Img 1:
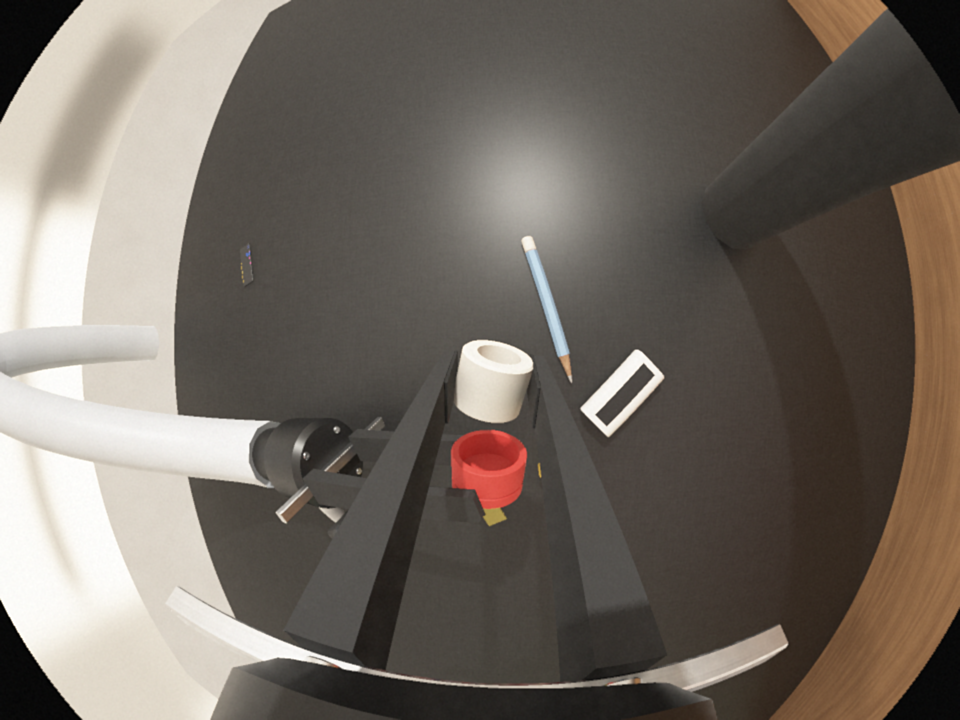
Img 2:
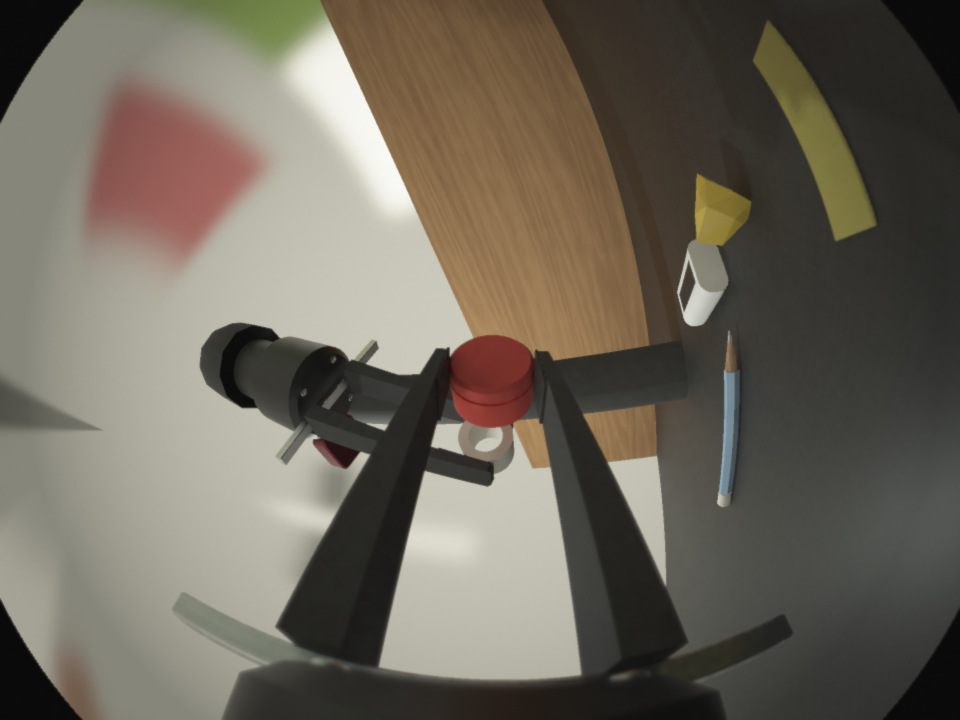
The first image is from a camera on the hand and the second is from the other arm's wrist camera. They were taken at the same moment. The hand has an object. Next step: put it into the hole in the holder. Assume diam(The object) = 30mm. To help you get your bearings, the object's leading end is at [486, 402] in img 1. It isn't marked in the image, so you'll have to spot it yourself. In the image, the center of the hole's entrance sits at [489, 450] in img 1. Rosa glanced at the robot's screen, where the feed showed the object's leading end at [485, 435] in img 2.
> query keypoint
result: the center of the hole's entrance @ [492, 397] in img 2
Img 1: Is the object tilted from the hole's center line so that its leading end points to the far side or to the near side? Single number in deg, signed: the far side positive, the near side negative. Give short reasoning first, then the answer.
If it were straight, the object would be seen about 60° from end-on
It's seen about 60° from end-on
Its rear end leans 60 - 60 = 0°
Final answer: 0

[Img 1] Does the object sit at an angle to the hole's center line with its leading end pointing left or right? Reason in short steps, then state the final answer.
Leading end at [486, 402]
20 mm back along its center line: [497, 361]
If it were straight, that would be at [488, 360]
The difference has a component of 9.0 px right
At about 2.43 px/mm, that's 9.0 / 2.43 = 3.7 mm
Its rear end leans asin(3.7 / 20) = 11° that way, so its leading end points left
Final answer: left

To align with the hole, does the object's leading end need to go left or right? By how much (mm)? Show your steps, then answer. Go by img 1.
Leading end at [486, 402], hole at [489, 450]
Gap along the axis ≈ 30.2 mm
Pushed straight in, it lands at [483, 456]
Its miss has a component of 5.2 px left
Scale that way ≈ 2.05 px/mm
Offset = 5.2 / 2.05 = 2.5 mm
Final answer: 2.5 mm right

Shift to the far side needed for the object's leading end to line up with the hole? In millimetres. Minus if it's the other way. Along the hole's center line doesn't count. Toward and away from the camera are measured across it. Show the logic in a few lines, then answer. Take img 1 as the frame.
Img 1: leading end at [486, 402], hole at [489, 450]
Img 2: leading end at [485, 435], hole at [492, 397]
Let g be the gap along the axis, d the offset away from img 1's camera, and s the offset to the right in img 1
s ≈ -2.5 mm
In img 1 it looks 21.1 mm out along the axis: 0.79 g + 0.62 d + 0.01 s = 21.1
In img 2 it looks -5.0 mm across the axis (right is positive): 0.93 d + 0.36 s = -5.0
Solving: g = 30.2 mm, d = -4.4 mm
Final answer: 4.4
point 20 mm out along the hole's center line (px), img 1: [491, 417]
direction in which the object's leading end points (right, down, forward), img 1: [-0.22, 0.89, 0.39]
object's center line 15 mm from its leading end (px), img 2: [488, 446]
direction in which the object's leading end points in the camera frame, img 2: [-0.11, -0.61, -0.78]
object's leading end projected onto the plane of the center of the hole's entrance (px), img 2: [482, 398]
